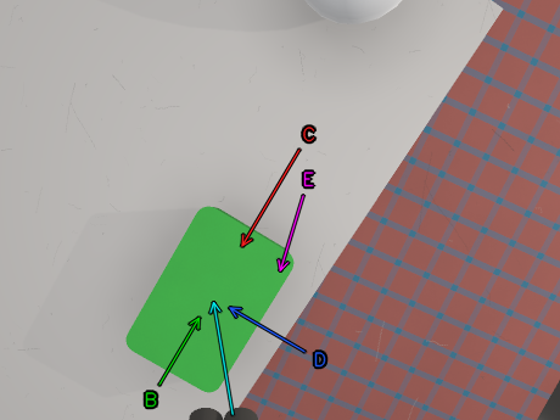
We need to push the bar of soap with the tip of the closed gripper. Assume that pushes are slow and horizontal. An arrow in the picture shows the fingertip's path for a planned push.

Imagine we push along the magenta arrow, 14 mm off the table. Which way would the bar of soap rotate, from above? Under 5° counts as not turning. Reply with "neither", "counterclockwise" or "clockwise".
clockwise
